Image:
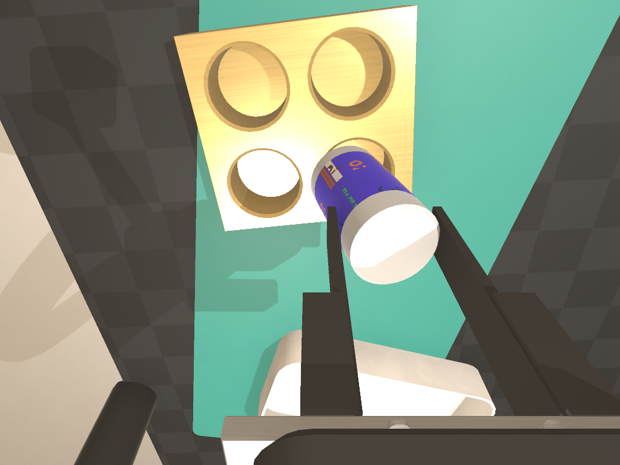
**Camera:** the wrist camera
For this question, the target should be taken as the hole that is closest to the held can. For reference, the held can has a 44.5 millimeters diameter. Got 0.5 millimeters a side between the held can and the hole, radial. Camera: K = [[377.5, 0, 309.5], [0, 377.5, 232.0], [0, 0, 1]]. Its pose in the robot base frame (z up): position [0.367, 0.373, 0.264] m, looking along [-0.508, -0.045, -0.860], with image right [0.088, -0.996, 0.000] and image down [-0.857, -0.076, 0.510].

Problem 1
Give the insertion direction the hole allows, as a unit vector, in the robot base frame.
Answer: [0.00, 0.00, -1.00]
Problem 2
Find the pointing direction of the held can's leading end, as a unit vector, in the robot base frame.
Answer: [0.01, 0.23, -0.97]
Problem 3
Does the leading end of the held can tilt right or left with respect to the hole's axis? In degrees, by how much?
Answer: Left, 12°
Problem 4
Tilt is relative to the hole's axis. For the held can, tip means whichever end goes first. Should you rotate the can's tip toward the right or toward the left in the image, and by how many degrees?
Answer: Toward the right, 12°
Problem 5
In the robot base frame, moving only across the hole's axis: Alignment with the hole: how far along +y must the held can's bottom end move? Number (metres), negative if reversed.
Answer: -0.008
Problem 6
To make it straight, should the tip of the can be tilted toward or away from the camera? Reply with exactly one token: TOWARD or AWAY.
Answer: AWAY
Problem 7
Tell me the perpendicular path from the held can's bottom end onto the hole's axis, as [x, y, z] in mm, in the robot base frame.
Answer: [0.9, -8.3, 0.0]
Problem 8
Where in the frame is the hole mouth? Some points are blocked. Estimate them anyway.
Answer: (356, 175)
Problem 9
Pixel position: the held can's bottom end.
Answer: (344, 178)
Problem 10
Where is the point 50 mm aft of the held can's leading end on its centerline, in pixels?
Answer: (373, 217)
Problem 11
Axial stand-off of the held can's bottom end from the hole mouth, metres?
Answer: 0.005 m
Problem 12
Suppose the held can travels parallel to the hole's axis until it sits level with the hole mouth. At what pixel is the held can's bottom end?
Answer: (343, 175)
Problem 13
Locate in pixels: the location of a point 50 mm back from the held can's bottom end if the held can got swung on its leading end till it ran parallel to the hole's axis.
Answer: (351, 215)
